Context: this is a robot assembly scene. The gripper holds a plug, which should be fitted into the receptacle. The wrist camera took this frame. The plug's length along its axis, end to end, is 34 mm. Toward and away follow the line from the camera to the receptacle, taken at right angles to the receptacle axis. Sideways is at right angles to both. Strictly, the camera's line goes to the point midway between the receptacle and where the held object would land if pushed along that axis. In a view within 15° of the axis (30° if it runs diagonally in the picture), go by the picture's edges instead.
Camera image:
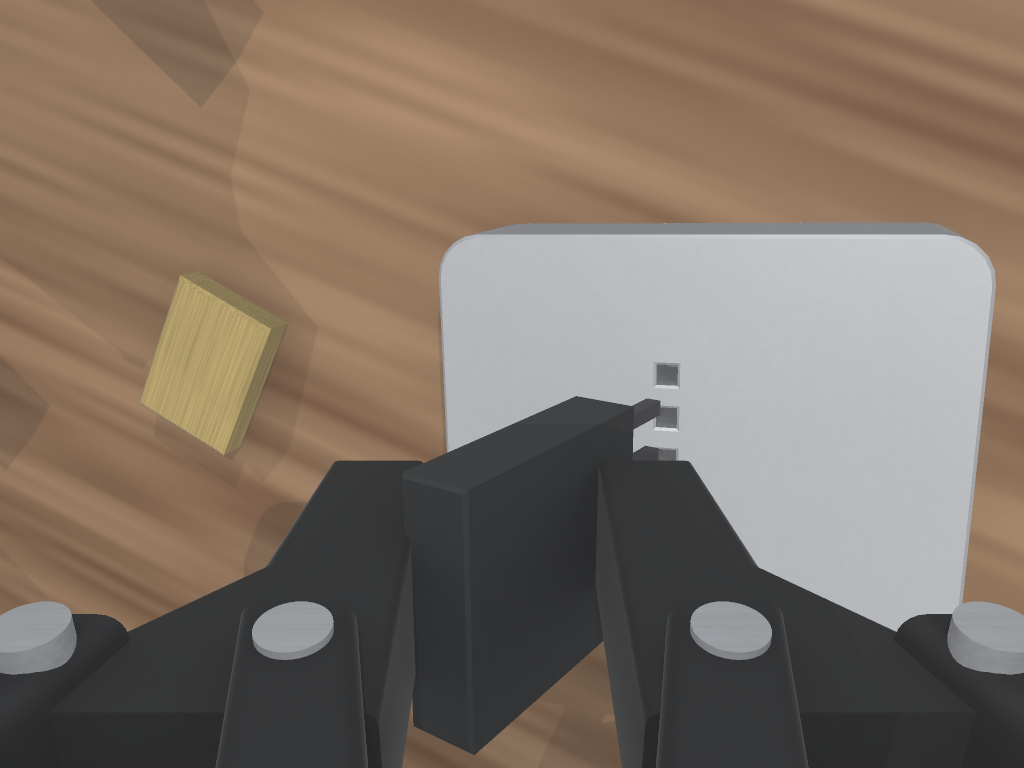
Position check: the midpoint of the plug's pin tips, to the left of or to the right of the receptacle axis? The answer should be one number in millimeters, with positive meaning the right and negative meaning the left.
0.3
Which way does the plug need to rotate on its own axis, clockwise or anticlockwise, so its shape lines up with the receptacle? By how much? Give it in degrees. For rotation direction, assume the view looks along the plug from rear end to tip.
1.4 degrees anticlockwise
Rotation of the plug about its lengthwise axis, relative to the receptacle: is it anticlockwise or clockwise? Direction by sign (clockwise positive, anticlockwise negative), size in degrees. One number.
1.4
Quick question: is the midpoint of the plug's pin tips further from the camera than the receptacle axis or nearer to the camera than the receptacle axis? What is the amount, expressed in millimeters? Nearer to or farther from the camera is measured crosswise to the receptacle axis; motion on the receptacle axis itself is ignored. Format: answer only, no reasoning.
0.1 mm further
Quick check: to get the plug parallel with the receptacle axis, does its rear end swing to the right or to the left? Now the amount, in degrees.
16.3 degrees right
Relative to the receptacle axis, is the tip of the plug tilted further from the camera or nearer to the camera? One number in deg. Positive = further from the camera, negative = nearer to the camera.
-7.6
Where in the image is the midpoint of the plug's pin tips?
(651, 477)
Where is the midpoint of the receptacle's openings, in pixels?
(665, 439)
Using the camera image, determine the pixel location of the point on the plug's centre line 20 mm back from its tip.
(544, 547)
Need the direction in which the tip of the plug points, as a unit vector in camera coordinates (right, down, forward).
[0.58, -0.22, 0.78]
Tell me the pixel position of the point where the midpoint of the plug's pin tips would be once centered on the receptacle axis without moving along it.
(648, 474)
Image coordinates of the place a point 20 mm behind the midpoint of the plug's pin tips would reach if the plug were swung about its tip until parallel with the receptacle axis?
(612, 558)
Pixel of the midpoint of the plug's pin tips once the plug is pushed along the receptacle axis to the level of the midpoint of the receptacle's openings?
(667, 441)
